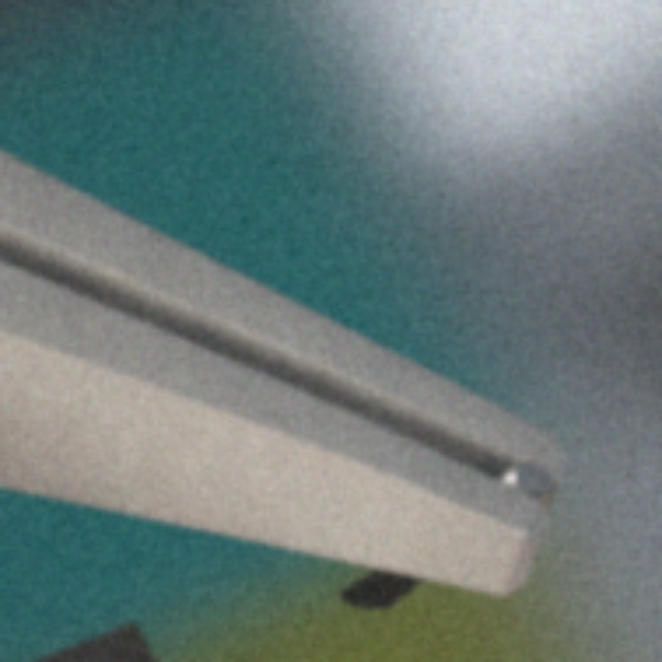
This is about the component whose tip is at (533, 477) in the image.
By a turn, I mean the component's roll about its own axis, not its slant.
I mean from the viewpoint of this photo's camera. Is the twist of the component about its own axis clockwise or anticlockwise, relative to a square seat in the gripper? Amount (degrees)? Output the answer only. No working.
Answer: Anticlockwise, 27.0°
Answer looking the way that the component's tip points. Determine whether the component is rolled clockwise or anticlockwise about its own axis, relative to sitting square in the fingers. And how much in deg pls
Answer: Clockwise, 27.0°
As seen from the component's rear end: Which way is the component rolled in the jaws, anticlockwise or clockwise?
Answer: Clockwise
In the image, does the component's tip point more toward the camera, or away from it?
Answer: Toward
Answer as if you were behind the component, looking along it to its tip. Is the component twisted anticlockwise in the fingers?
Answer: No
